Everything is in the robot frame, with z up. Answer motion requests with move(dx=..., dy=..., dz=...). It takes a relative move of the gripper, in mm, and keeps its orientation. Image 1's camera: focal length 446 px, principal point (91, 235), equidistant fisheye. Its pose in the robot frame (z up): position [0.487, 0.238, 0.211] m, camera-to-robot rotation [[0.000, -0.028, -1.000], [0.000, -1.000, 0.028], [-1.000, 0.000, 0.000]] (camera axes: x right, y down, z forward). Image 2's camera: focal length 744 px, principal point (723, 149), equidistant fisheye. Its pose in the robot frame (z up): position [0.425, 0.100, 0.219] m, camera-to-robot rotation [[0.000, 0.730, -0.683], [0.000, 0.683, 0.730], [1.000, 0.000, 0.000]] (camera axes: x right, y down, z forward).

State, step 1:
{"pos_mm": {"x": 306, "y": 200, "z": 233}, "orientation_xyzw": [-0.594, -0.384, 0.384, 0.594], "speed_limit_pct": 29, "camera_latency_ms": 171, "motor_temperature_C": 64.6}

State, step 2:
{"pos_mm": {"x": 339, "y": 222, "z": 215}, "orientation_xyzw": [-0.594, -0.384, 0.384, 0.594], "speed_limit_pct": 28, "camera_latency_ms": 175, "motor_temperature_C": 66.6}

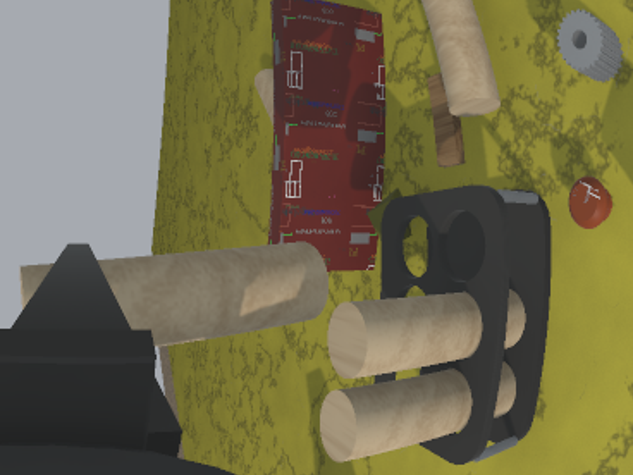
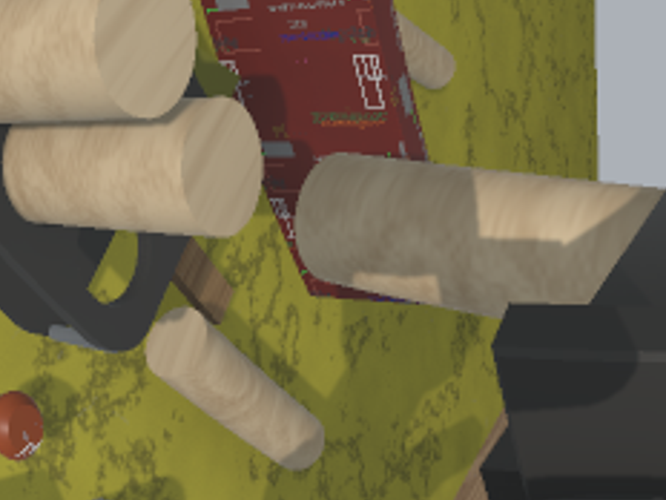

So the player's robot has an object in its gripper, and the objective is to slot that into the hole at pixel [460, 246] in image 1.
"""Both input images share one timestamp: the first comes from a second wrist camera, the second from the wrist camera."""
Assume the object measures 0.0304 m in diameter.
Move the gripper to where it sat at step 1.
move(dx=-33, dy=-22, dz=18)

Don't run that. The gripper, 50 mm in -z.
move(dx=0, dy=0, dz=-50)
